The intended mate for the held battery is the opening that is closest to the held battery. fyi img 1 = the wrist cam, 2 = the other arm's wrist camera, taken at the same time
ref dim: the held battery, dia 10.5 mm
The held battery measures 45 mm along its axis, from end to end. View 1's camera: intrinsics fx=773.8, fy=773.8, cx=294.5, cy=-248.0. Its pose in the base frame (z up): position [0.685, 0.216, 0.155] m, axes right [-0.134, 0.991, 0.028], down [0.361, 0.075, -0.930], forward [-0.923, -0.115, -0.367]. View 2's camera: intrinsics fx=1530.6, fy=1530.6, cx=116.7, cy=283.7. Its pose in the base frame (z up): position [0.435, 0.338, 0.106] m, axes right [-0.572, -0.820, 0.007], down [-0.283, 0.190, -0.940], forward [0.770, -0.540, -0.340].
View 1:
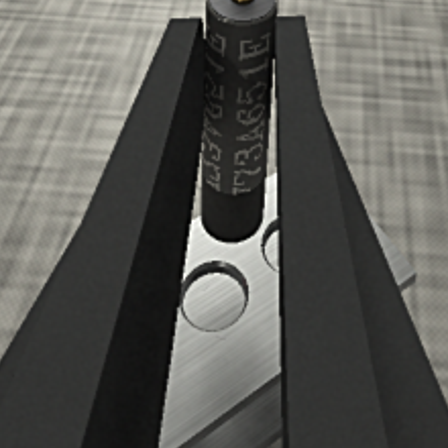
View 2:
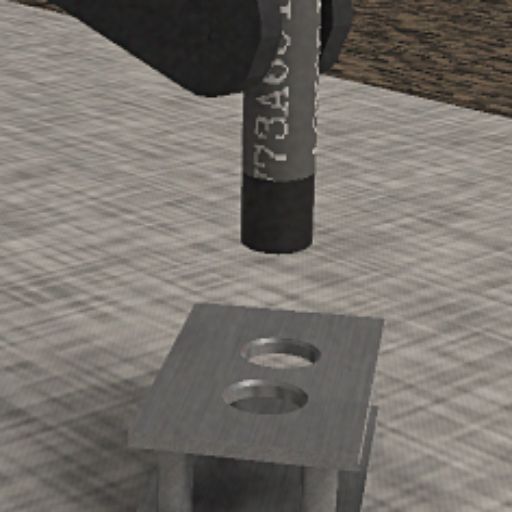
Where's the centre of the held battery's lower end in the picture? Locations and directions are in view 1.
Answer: (232,215)

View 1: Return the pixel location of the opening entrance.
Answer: (214,294)

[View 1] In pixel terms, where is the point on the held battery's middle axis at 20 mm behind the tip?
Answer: (236,123)

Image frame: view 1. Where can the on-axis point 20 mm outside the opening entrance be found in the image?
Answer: (212,212)

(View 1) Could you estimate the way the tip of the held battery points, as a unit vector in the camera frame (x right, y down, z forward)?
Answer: [-0.06, 0.93, 0.36]

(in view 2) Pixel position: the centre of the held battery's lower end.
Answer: (276,243)

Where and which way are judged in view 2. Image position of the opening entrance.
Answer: (280,352)

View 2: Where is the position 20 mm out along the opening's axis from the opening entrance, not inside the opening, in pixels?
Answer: (286,226)

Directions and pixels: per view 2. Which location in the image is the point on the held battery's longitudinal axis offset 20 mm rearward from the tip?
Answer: (280,109)

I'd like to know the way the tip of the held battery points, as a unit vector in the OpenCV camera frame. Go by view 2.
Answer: [0.01, 0.93, 0.37]

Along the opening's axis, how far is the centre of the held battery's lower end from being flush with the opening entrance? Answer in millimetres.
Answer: 18.4 mm

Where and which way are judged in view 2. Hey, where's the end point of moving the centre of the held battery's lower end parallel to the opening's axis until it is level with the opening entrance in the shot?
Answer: (271,359)

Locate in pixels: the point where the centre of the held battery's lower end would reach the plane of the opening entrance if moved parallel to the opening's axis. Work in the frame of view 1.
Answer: (232,289)

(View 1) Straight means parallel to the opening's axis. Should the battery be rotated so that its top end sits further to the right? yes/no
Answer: no
